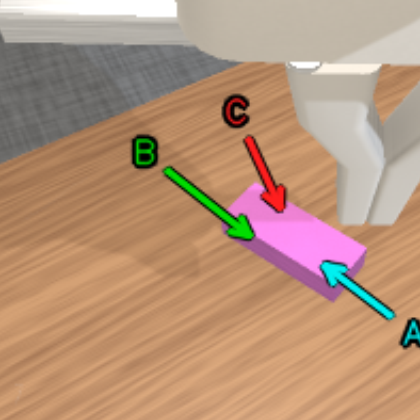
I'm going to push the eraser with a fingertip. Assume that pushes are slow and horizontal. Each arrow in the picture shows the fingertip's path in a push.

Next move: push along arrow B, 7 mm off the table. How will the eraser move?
It slides, and turns counterclockwise by about 15° (seen from above).
